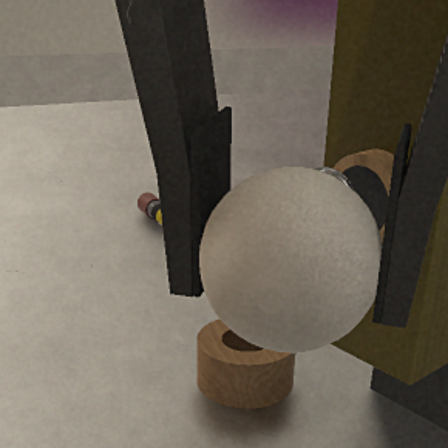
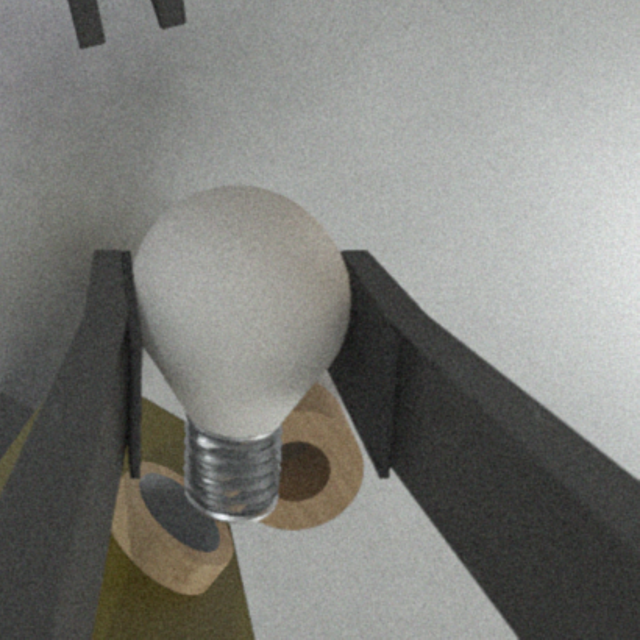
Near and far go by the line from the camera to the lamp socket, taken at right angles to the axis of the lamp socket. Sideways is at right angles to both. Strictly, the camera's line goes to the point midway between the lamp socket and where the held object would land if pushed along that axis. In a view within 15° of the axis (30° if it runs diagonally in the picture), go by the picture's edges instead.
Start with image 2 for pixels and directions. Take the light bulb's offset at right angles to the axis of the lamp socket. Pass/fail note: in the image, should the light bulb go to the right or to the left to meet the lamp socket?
To the left
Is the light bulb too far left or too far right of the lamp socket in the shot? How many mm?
Right, 5.1 mm
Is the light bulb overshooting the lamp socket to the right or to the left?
right
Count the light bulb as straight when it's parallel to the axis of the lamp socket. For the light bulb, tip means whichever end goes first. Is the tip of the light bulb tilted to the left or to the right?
The tip is tilted to the right.
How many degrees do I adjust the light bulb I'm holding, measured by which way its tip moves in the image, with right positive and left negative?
-29°
